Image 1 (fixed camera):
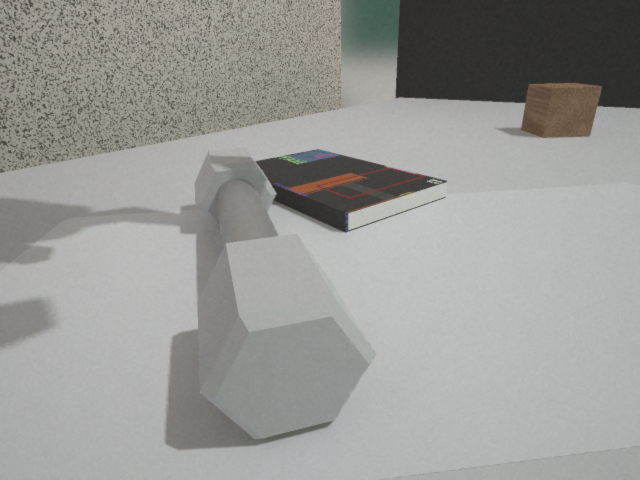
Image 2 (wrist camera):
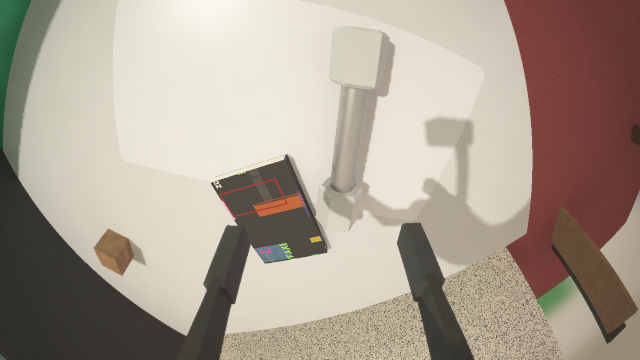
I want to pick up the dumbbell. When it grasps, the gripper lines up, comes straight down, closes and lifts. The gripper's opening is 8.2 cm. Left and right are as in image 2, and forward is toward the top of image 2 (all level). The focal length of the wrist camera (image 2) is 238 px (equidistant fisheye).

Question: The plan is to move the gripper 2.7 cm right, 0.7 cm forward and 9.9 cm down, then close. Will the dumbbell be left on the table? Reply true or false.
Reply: true

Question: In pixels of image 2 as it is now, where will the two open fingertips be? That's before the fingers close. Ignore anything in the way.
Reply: (305, 147) and (398, 146)
